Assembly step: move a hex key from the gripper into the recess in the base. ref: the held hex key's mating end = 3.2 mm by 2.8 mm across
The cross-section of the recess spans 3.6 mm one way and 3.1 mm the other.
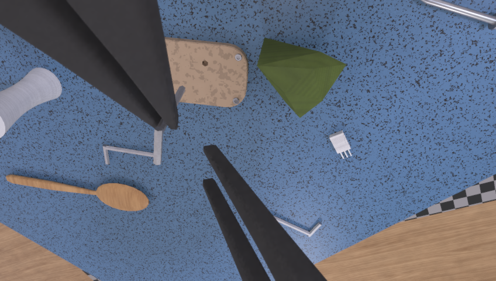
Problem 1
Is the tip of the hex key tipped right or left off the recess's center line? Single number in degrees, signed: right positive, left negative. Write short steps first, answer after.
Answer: Tip at (182, 88)
30 mm back along its center line: (165, 118)
If it were straight, that would be at (160, 118)
The difference has a component of 5.3 px right
At about 2.46 px/mm, that's 5.3 / 2.46 = 2.2 mm
Its rear end leans asin(2.2 / 30) = 4° that way, so its tip points left
=> -4

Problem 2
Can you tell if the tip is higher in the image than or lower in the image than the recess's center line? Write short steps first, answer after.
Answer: Tip at (182, 88), recess at (205, 63)
Gap along the axis ≈ 32.6 mm
Pushed straight in, it lands at (198, 65)
Its miss has a component of 2.5 px down in the image
Scale that way ≈ 1.74 px/mm
Offset = 2.5 / 1.74 = 1.4 mm
=> Lower

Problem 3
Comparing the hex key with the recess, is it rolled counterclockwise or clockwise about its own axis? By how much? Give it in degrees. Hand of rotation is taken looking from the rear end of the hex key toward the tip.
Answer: Can't tell exactly from this view: somewhere between 22 degrees clockwise and 20 degrees counterclockwise. I'd look again from closer, or from another side.

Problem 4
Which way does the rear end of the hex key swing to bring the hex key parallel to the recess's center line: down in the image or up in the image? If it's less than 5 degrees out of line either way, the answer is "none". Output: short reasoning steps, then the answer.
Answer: Tip at (182, 88)
30 mm back along its center line: (165, 118)
If it were straight, that would be at (160, 118)
The difference has a component of 0.5 px down in the image
At about 2.27 px/mm, that's 0.5 / 2.27 = 0.2 mm
Its rear end leans asin(0.2 / 30) = 0° that way
=> none

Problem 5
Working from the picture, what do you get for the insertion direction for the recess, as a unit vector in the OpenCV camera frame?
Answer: [0.12, -0.53, 0.84]

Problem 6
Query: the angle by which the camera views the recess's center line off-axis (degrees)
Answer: 23 degrees

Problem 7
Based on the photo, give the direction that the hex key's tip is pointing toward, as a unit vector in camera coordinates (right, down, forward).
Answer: [0.04, -0.54, 0.84]

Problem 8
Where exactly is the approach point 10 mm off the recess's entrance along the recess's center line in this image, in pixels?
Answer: (200, 69)
